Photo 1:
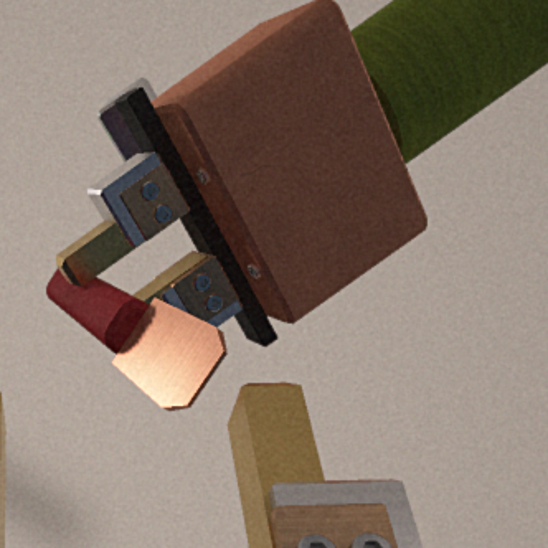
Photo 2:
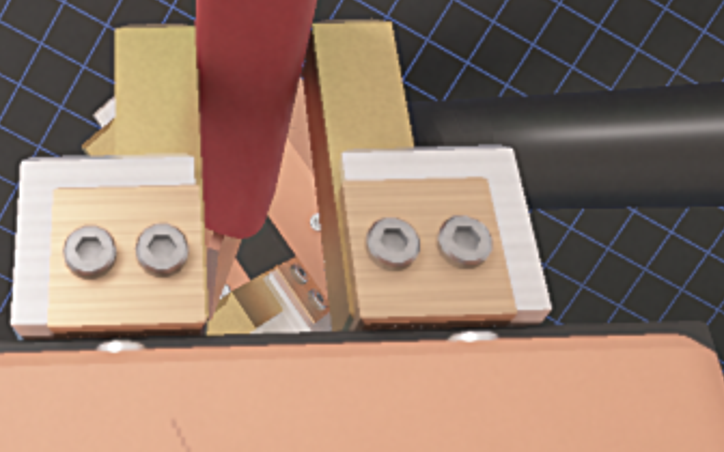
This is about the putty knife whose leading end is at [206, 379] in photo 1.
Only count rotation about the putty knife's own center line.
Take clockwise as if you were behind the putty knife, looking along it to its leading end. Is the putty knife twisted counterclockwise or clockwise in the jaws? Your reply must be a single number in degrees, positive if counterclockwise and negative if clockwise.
-23.0
